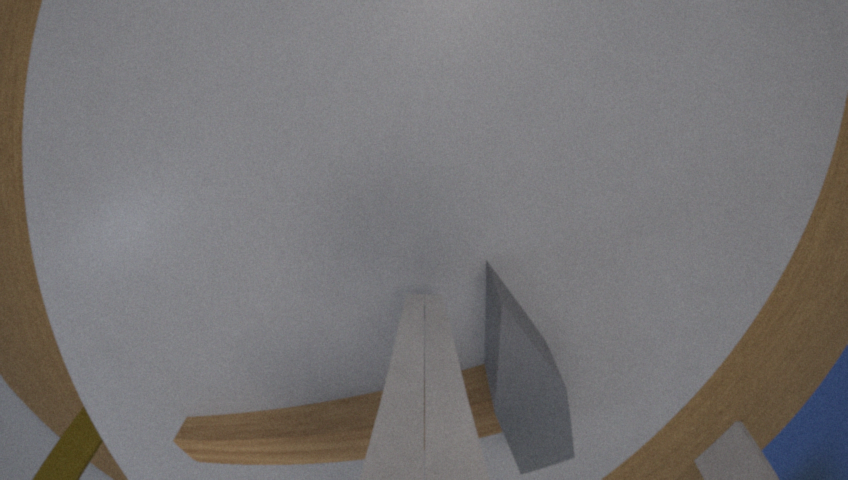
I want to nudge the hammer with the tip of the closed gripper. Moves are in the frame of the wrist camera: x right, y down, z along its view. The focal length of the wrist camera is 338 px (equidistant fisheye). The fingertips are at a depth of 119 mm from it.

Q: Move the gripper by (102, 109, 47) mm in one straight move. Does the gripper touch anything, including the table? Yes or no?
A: Yes

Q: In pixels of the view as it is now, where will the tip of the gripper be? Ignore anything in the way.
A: (587, 449)

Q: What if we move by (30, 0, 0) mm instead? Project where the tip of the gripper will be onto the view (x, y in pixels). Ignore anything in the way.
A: (507, 300)

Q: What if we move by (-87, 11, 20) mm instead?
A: (237, 310)
